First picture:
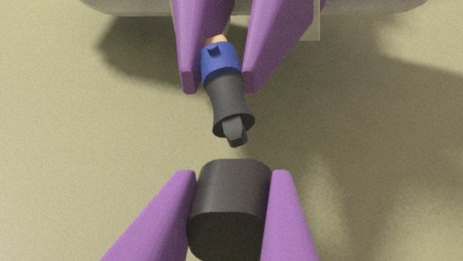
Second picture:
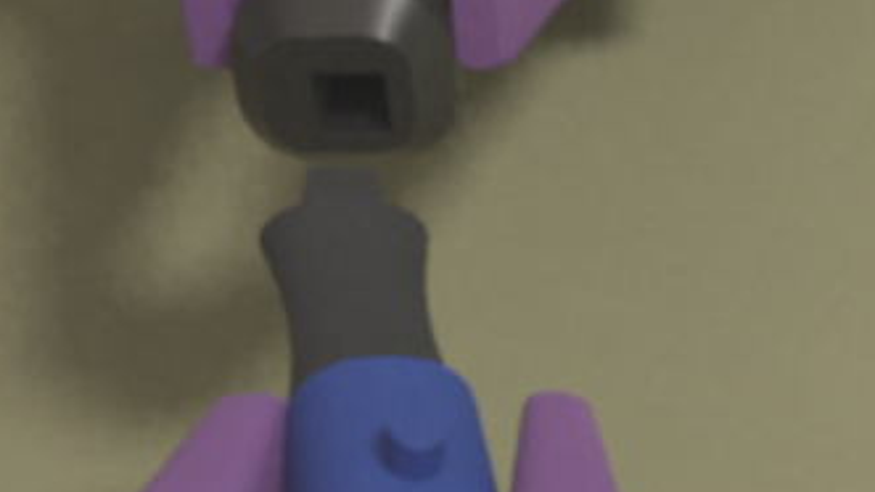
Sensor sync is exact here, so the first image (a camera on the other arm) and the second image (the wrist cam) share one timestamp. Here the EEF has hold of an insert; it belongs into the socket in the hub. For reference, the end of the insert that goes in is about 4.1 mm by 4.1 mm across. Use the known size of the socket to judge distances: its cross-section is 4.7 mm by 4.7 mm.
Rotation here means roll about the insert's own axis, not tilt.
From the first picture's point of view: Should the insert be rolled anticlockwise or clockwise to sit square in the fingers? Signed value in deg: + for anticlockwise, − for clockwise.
-13
